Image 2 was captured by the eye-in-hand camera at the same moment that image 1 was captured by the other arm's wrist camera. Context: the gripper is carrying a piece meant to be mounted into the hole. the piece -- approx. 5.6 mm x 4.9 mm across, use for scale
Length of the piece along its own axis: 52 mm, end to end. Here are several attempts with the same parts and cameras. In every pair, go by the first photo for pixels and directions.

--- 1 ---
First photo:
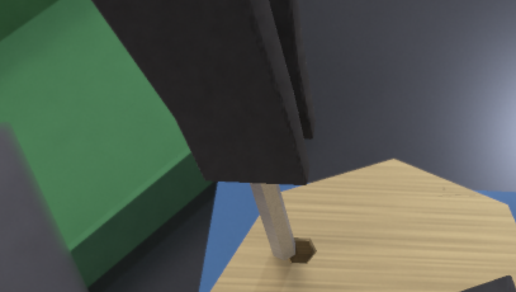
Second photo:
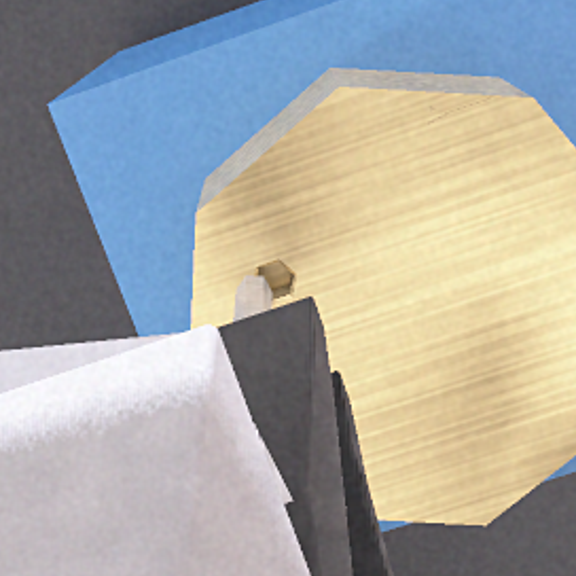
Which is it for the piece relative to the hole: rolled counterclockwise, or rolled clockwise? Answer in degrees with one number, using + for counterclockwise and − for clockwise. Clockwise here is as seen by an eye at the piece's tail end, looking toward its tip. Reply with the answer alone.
-23
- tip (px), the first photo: [284, 250]

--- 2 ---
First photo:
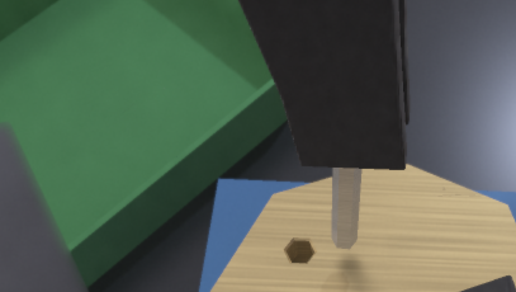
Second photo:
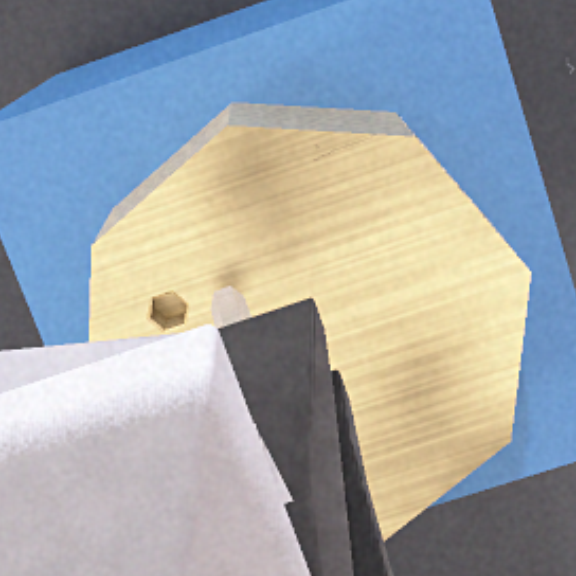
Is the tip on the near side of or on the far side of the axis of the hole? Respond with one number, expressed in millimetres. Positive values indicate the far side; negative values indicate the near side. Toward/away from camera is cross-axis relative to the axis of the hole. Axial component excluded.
-3
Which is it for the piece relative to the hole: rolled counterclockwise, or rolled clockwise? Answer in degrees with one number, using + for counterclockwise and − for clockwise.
0
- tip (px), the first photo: [344, 239]
